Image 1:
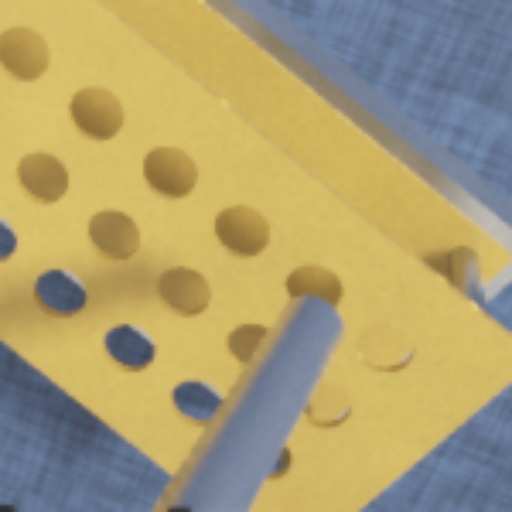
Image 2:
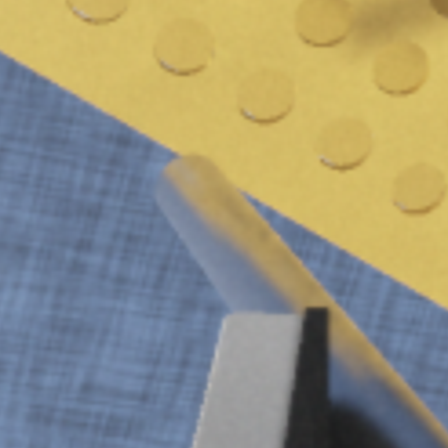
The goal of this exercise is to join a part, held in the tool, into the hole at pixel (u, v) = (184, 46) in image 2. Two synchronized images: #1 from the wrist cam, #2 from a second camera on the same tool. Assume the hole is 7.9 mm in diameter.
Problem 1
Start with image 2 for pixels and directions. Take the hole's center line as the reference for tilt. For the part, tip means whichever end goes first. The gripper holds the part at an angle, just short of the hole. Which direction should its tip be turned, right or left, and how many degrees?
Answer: Right, 14.6 degrees
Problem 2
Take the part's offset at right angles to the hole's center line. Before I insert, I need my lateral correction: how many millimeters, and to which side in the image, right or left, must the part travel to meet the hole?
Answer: 0.8 mm, right
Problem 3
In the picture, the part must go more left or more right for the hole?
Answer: More right
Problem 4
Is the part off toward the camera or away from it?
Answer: away
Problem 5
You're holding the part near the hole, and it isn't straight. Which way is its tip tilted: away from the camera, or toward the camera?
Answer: away
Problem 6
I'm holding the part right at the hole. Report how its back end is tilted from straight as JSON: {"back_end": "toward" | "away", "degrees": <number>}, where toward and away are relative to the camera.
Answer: {"back_end": "toward", "degrees": 3.4}
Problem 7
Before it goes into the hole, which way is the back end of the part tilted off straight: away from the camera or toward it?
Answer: The back end is tilted 3.4° toward the camera.
